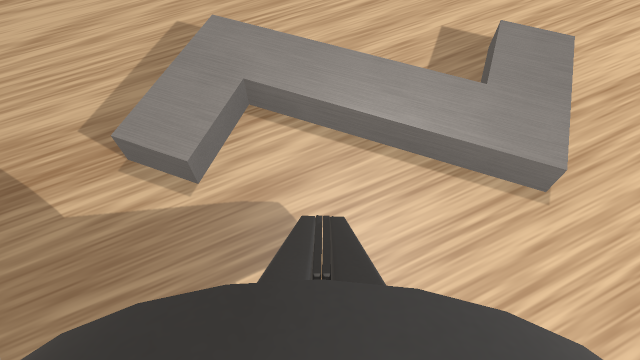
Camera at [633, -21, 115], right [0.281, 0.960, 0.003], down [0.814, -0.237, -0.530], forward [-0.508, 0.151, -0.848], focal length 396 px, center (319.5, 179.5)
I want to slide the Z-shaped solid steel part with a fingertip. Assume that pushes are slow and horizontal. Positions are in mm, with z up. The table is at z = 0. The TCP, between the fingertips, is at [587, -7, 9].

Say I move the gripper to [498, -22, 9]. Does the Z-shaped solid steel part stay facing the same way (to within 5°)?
No
